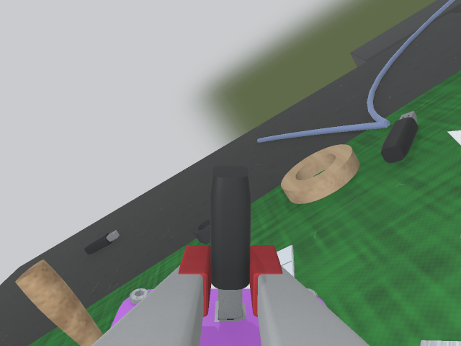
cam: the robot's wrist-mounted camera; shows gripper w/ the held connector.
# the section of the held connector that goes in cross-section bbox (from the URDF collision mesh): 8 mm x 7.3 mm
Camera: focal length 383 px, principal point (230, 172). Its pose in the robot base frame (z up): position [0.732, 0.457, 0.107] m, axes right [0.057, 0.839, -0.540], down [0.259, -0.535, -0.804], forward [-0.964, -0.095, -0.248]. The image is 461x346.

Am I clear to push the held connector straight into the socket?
Yes. It's lined up and straight, so slide it straight in.
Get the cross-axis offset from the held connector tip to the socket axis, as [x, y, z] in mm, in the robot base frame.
[0.0, 0.0, 0.0]
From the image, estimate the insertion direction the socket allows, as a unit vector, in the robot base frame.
[-0.04, -0.54, -0.84]
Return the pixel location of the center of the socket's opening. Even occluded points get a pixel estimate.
(230, 311)
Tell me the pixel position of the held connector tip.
(230, 310)
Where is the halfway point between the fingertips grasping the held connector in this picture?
(230, 262)
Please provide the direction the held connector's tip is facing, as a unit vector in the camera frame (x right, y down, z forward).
[0.00, 0.96, 0.29]
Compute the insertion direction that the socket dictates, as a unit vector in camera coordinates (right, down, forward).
[0.00, 0.96, 0.29]
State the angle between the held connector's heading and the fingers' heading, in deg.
82.3 degrees
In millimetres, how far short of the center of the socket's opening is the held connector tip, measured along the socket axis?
0.2 mm
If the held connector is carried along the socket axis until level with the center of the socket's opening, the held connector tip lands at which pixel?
(230, 311)
